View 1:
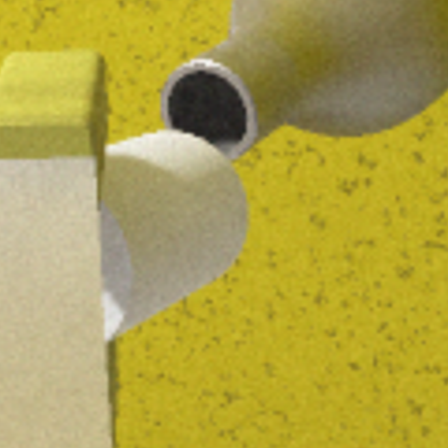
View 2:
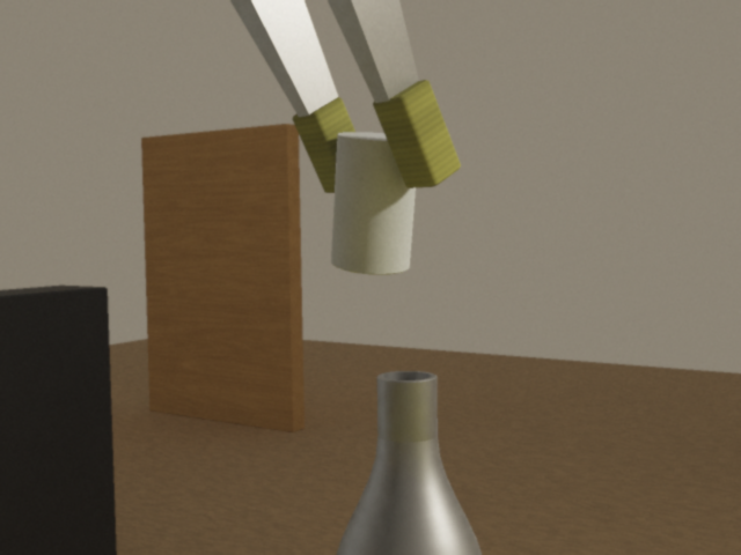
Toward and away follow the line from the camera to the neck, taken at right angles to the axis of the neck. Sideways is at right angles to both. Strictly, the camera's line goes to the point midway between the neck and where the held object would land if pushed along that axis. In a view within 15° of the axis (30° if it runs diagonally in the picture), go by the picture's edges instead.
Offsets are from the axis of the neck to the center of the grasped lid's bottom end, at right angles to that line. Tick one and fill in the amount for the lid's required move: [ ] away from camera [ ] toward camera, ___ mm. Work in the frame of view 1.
Away from camera, 6.5 mm
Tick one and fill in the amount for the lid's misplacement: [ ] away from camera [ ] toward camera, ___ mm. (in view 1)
Toward camera, 6.5 mm
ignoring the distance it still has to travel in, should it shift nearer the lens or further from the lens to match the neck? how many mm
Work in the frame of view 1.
further from the lens, 6.5 mm
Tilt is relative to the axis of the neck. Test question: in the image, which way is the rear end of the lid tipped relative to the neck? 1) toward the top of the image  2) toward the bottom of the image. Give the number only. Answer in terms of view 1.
1
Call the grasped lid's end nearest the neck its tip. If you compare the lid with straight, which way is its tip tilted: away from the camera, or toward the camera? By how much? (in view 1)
Away from the camera, 10 degrees
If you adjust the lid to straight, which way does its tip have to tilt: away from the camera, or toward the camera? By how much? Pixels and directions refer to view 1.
Toward the camera, 10 degrees
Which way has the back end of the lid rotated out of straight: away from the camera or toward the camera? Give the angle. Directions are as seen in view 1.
Toward the camera, 10°
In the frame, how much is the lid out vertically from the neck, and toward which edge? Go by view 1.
7.5 mm, toward the bottom edge
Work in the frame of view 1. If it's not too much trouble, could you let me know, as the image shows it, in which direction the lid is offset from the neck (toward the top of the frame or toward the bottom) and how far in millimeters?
Toward the bottom of the frame, 7.5 mm
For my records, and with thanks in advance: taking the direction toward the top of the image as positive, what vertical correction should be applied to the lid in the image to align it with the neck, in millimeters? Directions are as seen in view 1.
+7.5 mm
